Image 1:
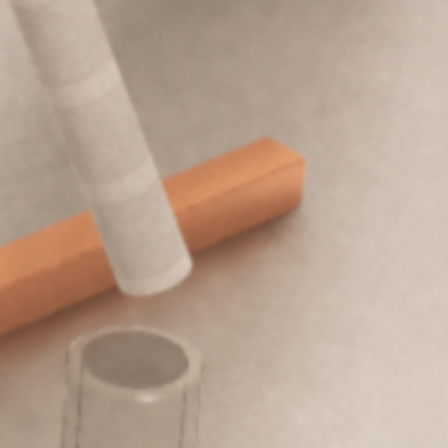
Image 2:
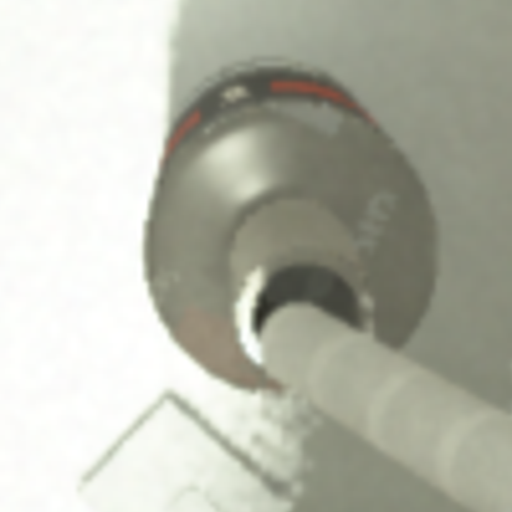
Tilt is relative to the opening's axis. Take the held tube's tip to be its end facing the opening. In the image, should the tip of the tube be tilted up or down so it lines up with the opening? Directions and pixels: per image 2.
down
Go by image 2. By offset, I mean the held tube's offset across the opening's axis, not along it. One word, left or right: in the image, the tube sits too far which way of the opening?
left
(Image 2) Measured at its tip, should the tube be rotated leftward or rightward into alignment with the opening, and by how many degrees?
Rightward, 22°
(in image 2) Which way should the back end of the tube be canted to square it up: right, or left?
It should be canted left.
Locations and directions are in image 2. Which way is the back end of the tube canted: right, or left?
It's canted right.
